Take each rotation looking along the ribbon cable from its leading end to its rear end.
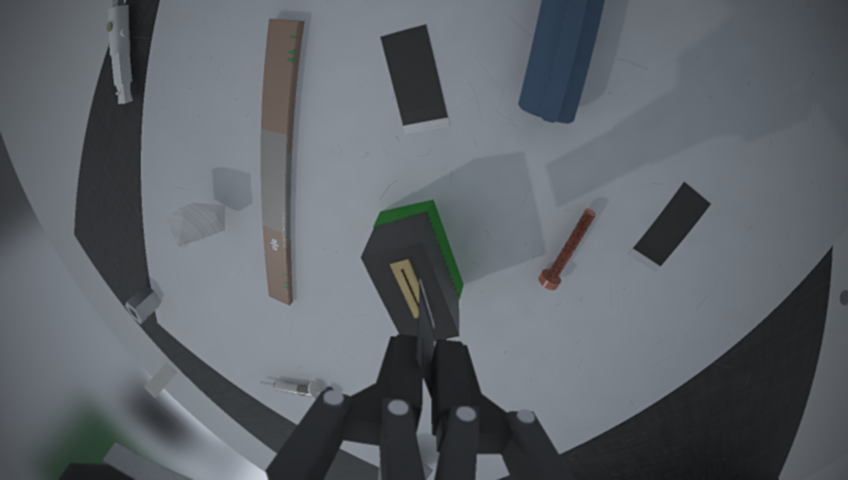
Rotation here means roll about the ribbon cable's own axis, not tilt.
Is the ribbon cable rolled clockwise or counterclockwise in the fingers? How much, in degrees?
Clockwise, 23°
